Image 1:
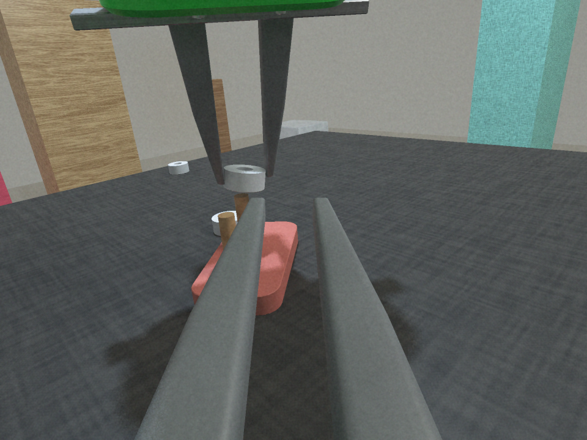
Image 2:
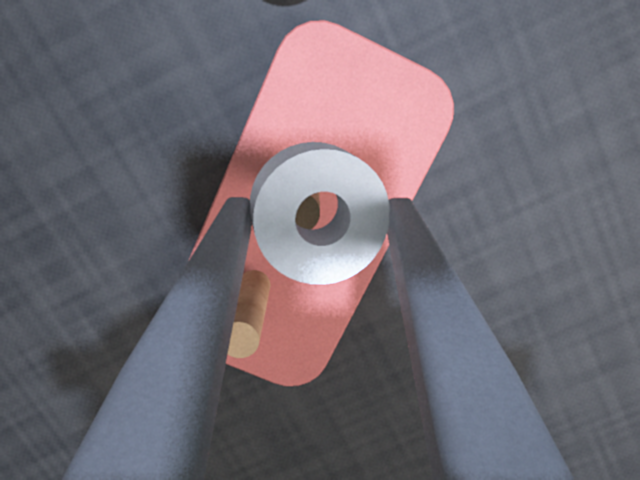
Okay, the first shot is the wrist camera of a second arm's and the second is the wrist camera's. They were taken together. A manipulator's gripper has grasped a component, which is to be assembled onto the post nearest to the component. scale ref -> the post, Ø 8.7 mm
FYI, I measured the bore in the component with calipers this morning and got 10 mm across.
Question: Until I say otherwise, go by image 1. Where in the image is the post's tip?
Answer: [241, 195]
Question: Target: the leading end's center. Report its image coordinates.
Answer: [244, 187]
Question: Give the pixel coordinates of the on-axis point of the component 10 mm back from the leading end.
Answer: [244, 170]
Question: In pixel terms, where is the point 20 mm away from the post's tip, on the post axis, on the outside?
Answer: [236, 162]
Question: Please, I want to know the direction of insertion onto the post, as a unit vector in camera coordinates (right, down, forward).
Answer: [0.07, 0.92, 0.39]
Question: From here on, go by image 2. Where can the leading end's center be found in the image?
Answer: [312, 204]
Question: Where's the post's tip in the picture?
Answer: [298, 212]
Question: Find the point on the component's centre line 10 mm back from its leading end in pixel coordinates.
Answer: [321, 217]
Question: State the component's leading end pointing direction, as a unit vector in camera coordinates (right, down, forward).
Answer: [-0.18, -0.28, 0.94]
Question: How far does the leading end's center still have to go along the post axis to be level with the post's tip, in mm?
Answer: 4 mm
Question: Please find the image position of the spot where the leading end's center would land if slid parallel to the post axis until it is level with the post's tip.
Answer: [312, 200]
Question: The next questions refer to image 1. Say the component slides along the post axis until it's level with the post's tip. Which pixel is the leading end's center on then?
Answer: [244, 193]
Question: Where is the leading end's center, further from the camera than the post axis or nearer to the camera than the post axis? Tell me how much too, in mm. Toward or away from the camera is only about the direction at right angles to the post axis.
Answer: Further, 3 mm
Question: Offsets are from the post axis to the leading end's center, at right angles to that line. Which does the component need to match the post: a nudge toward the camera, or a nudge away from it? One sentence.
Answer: It needs a nudge toward the camera.
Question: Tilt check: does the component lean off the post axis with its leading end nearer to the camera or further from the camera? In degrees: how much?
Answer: Nearer, 2 degrees
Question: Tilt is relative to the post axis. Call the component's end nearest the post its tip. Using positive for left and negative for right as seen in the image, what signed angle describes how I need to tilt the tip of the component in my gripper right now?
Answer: -10°
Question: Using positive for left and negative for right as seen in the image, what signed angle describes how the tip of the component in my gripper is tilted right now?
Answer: 10°
